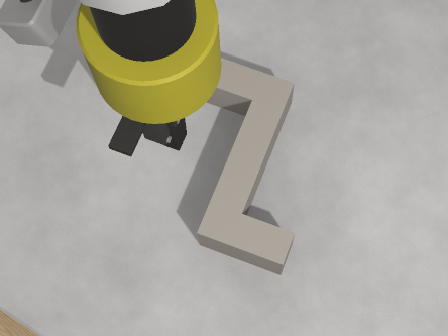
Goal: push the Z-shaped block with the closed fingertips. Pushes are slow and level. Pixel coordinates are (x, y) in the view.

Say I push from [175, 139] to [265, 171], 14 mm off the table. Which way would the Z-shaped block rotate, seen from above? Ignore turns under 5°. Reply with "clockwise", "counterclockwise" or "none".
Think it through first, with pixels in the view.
In the view, it goes mostly right.
The center of mass is at [247, 163].
The push's line passes through the center of mass.
Pushing right, through the center of mass, slides it with almost no turn.
Answer: none
